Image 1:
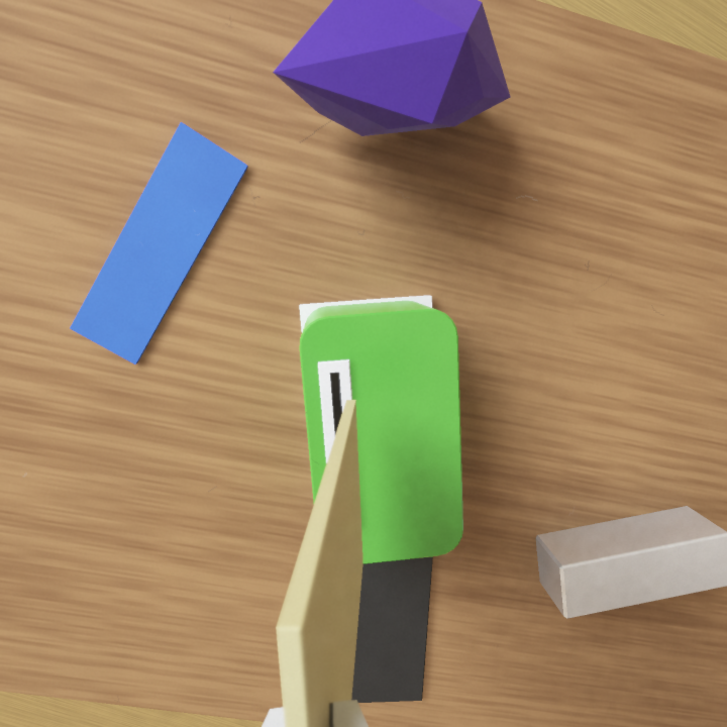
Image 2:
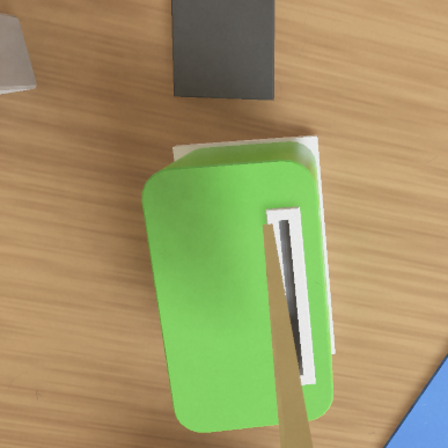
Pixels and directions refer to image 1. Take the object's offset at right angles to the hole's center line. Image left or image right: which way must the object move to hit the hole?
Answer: Image left
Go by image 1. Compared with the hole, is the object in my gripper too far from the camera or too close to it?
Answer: It's too far from the camera.
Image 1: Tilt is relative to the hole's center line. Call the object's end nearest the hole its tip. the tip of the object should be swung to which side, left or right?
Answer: left
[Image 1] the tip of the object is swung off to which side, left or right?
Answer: right
